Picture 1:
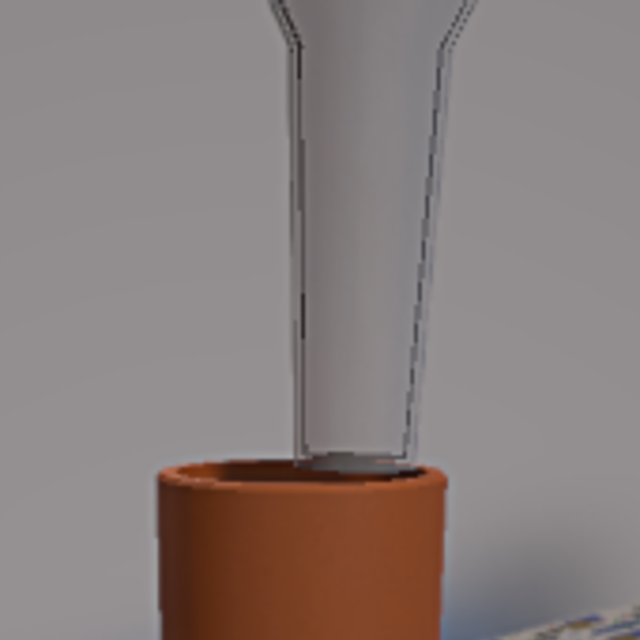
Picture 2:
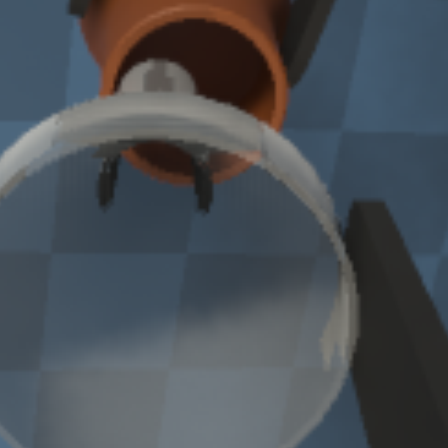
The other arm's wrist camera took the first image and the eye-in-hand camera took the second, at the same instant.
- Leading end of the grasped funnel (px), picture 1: x=354, y=466
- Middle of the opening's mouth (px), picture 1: x=301, y=471
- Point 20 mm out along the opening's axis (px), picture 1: x=303, y=207
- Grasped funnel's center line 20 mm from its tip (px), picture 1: x=364, y=205
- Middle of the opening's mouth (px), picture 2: x=194, y=99
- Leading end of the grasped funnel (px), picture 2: x=157, y=98
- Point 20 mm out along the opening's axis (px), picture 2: x=199, y=154
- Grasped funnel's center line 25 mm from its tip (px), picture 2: x=155, y=169
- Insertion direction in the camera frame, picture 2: [0.00, -0.47, 0.88]
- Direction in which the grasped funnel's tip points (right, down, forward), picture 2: [0.02, -0.47, 0.88]
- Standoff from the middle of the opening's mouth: 0.2 mm
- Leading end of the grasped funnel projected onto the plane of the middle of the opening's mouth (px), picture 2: x=157, y=98
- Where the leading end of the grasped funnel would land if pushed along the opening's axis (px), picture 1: x=354, y=469
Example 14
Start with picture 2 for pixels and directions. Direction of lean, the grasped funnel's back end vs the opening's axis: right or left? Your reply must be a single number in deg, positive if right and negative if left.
-1
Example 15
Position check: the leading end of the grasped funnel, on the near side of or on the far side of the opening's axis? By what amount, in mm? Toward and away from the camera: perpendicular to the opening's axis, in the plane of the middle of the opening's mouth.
0.5 mm to the near side
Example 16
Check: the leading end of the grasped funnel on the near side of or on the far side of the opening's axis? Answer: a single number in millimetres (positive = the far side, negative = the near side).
-0.5
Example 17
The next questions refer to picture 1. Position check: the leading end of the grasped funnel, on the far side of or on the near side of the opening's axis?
Far side
